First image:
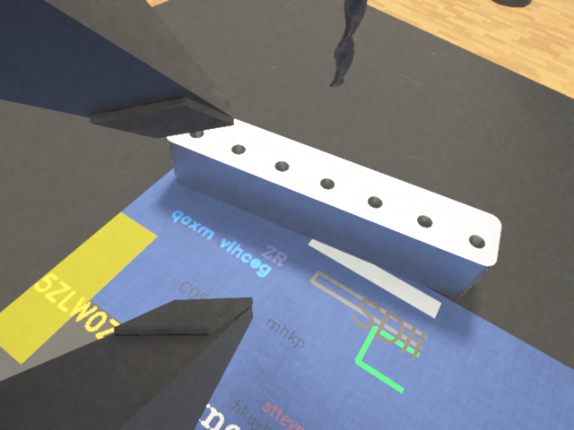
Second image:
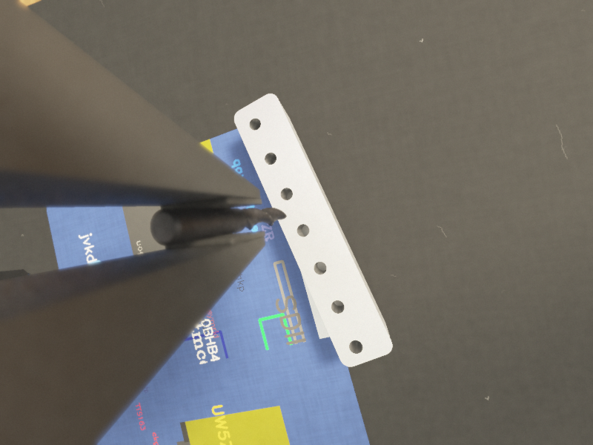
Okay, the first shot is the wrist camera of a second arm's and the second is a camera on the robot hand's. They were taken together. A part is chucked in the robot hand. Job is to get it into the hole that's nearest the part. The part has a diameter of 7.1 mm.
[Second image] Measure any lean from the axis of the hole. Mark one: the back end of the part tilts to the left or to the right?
left

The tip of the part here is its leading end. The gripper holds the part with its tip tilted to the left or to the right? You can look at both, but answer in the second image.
The tip is tilted to the right.

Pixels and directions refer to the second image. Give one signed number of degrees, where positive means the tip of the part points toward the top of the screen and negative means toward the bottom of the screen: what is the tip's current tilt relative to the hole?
4

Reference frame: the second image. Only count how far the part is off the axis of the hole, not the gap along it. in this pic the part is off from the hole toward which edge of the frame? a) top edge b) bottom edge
a
